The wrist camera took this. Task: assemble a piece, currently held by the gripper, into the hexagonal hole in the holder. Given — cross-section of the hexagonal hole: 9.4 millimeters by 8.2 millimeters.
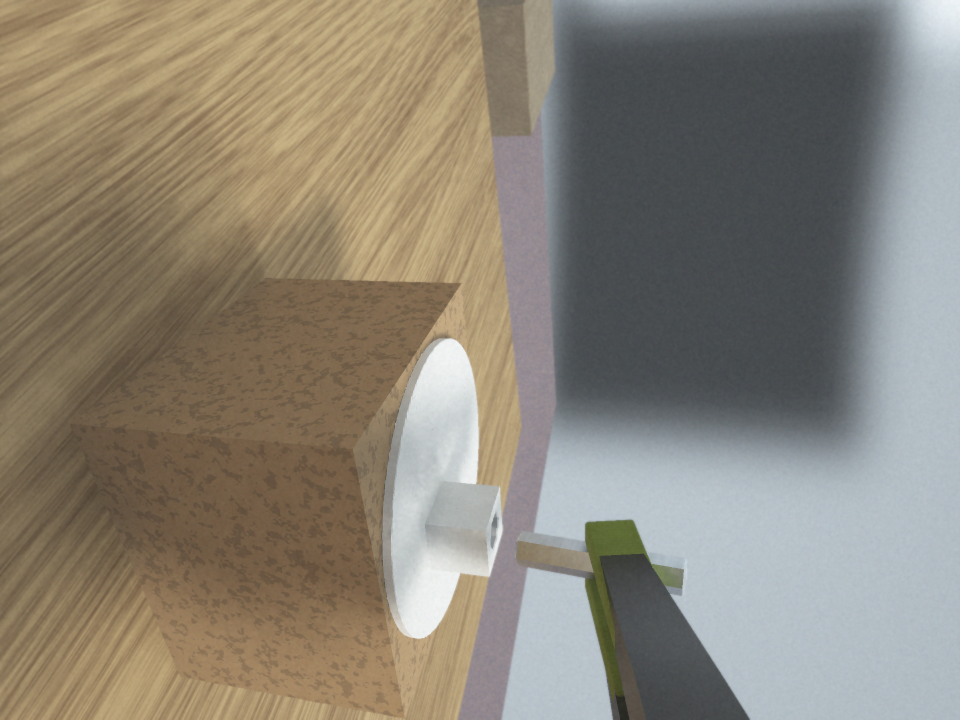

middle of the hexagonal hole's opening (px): x=494, y=530
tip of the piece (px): x=518, y=547
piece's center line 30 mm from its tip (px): x=647, y=570
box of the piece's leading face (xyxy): [514, 533, 522, 562]
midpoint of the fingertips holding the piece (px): x=608, y=553
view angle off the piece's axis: 75.5°
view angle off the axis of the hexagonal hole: 79.2°
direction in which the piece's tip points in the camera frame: [-0.94, -0.07, 0.34]
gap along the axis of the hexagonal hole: 7 mm
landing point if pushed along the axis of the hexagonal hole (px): x=491, y=544
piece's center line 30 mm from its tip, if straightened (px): x=648, y=563
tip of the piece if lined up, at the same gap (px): x=521, y=533
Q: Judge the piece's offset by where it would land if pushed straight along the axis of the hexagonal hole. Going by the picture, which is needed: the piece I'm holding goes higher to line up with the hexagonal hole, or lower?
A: higher
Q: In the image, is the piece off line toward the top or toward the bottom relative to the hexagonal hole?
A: Toward the bottom
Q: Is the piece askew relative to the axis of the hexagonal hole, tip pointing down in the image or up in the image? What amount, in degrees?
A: up, 3.0°
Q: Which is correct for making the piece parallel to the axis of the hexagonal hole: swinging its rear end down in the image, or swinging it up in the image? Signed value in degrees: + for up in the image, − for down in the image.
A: 3.0
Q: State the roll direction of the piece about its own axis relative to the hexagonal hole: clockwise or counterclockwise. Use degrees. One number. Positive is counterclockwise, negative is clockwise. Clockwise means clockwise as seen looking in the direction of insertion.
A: -8.8
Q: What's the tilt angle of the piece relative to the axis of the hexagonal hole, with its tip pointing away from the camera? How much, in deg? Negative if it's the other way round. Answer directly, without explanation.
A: 5.9
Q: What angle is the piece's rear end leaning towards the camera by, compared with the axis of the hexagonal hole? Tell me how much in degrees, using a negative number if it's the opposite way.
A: 5.9
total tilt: 6.6°
